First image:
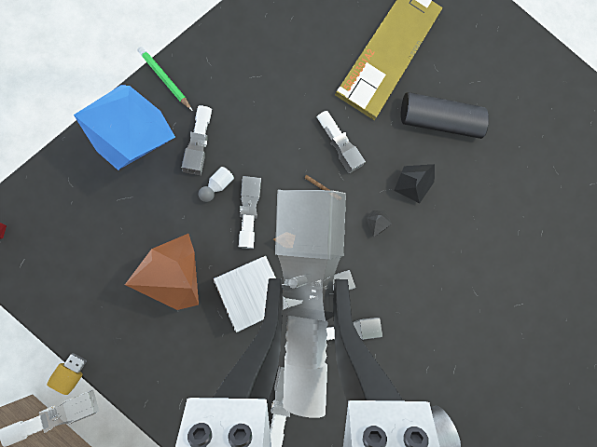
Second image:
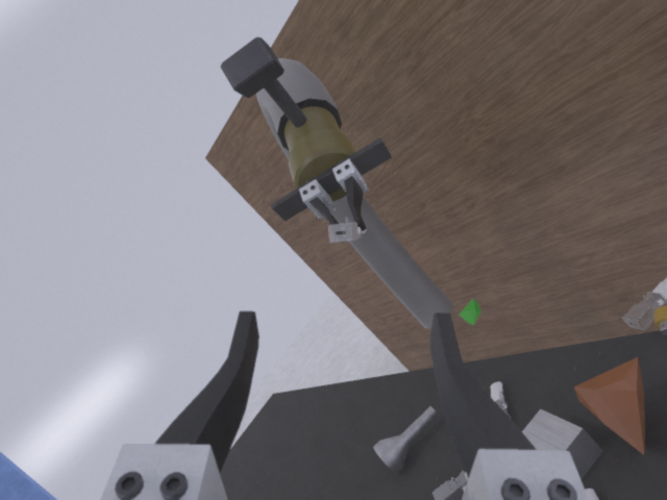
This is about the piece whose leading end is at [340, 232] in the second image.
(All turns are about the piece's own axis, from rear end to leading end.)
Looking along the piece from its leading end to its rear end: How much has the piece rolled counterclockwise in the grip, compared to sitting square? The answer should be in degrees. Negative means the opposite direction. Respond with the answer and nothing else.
-24
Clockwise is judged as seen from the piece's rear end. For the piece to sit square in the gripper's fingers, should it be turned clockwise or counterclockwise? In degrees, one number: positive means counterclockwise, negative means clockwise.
-24
